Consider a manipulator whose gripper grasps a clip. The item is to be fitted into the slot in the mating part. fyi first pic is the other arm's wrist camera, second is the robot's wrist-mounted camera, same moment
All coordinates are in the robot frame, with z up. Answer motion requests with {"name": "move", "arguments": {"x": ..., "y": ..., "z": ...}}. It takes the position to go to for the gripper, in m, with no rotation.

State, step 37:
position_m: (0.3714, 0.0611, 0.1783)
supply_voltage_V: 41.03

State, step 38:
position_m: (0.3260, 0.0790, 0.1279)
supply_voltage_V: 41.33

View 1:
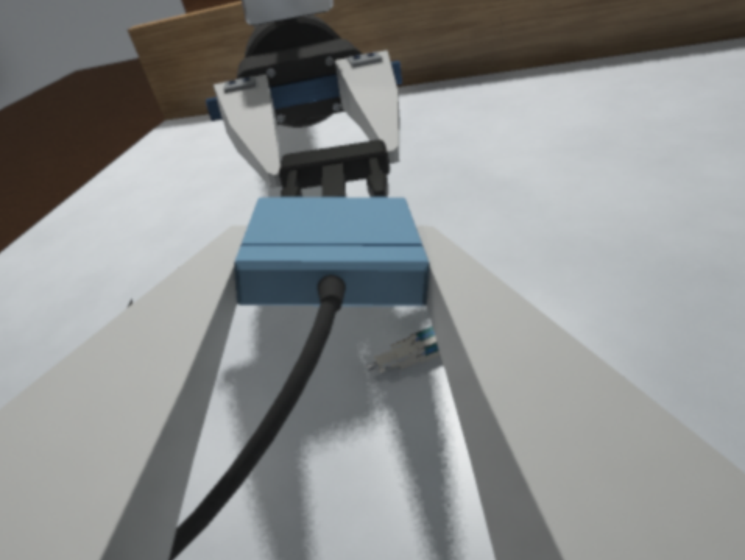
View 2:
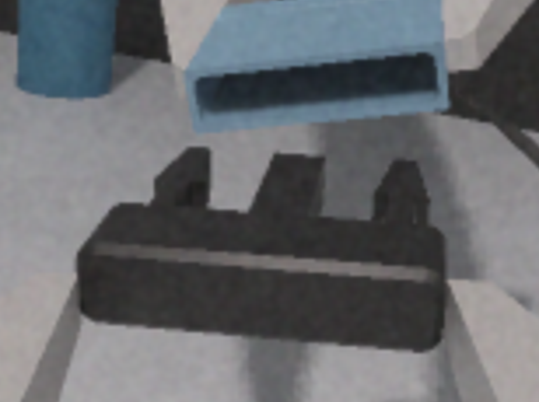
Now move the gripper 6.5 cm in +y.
{"name": "move", "arguments": {"x": 0.3260, "y": 0.1440, "z": 0.1279}}
